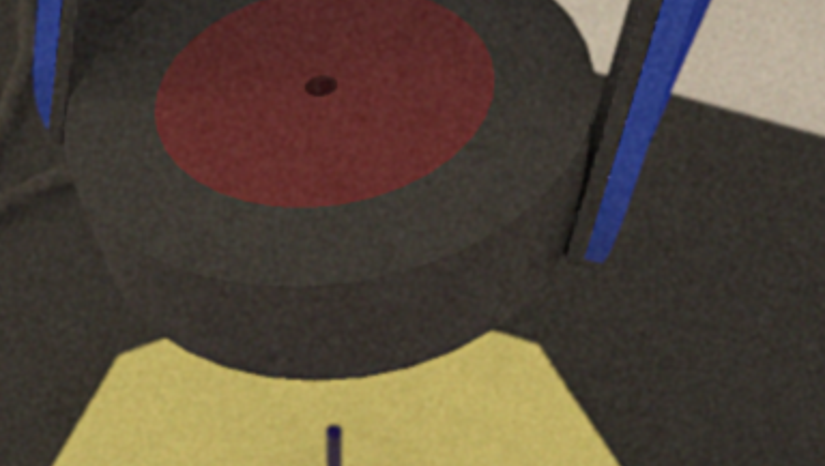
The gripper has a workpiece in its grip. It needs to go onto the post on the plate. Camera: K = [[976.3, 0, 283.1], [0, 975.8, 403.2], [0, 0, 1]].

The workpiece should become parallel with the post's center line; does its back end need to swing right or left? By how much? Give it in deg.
Right, 4.5°
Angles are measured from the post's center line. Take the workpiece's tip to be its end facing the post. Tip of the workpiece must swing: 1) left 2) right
1
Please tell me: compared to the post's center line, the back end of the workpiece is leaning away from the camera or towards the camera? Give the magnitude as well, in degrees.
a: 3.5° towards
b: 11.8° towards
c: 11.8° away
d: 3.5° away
d
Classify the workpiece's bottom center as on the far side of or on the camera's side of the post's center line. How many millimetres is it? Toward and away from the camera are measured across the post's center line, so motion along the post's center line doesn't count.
Far side, 1 mm
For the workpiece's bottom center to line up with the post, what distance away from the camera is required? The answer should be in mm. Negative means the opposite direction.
-1
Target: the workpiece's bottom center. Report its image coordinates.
(334, 193)
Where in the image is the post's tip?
(333, 430)
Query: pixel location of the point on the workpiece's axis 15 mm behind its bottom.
(322, 95)
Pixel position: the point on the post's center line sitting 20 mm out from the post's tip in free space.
(332, 368)
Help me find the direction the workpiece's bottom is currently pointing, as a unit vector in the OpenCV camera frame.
[0.13, 0.56, 0.82]
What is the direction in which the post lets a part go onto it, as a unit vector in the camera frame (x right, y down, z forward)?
[0.05, 0.51, 0.86]
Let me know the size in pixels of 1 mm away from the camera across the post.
5.0
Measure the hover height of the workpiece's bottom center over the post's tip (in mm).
58 mm
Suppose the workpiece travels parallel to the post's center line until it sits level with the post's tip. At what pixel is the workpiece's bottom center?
(336, 423)
